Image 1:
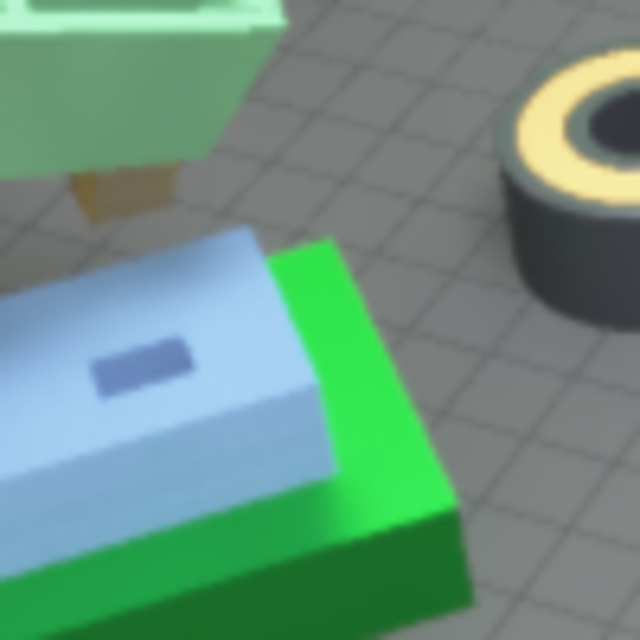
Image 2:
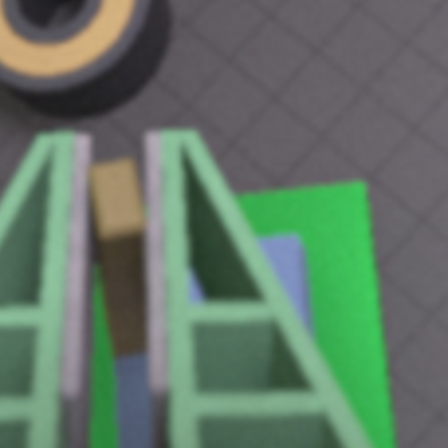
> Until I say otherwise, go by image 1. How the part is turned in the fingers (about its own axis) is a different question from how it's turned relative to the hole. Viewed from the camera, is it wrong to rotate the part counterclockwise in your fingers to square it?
Yes

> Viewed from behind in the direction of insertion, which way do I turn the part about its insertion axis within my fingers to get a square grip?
Clockwise

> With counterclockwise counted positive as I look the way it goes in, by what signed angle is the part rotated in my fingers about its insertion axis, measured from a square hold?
10°

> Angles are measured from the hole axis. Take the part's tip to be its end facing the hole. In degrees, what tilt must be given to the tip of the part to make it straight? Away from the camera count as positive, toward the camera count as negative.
-13°

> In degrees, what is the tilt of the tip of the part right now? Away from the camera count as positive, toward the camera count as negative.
+13°

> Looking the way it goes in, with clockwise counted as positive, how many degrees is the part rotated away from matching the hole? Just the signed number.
-10

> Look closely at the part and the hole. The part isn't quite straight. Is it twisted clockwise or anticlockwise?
anticlockwise

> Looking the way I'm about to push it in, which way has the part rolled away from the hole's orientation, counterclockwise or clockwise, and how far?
Counterclockwise, 10°.

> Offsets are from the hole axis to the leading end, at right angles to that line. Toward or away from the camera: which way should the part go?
Toward the camera

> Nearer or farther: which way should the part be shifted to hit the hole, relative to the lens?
Nearer

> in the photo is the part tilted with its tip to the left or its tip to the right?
left

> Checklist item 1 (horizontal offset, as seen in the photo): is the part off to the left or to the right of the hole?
Right

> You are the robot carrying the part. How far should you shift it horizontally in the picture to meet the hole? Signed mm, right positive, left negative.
-1.9 mm
